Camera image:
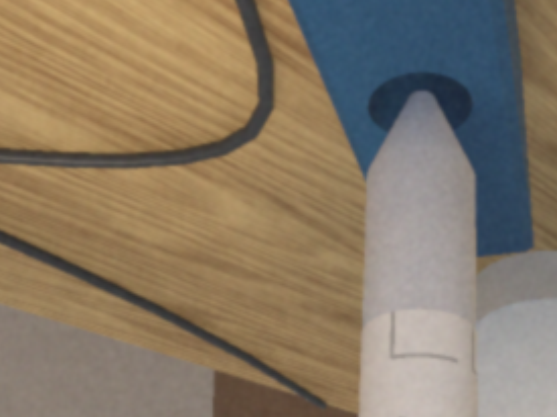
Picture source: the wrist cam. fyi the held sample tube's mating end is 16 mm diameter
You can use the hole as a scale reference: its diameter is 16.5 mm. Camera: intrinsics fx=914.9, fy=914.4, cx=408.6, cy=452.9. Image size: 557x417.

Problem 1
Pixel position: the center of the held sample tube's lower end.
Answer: (421, 99)

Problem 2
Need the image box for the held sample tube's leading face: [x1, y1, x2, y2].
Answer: [408, 90, 434, 108]

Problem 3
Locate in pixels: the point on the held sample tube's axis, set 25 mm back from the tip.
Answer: (420, 242)

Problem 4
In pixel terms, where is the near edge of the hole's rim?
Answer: (419, 72)

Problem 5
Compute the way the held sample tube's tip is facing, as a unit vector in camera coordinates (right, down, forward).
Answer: [0.01, -0.95, 0.32]

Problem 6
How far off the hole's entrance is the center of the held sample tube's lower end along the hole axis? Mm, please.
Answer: 2 mm

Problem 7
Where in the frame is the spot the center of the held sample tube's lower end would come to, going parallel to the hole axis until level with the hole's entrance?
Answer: (421, 90)

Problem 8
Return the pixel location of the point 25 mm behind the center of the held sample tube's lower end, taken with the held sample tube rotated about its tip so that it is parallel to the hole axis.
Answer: (426, 246)

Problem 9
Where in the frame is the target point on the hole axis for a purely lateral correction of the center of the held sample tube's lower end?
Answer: (420, 116)

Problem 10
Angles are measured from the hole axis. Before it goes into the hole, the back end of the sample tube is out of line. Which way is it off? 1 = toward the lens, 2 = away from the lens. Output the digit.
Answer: 1

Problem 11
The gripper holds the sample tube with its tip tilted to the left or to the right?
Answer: The tip is tilted to the right.

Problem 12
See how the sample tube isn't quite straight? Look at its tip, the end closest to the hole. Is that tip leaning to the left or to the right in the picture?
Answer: Right

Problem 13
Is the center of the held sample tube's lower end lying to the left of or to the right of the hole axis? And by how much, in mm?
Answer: 0 mm

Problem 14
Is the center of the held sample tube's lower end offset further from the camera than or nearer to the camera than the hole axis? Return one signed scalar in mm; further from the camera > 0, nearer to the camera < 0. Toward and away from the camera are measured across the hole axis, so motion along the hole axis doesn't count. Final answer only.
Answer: -4

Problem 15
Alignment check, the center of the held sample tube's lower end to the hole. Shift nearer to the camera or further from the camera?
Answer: Further
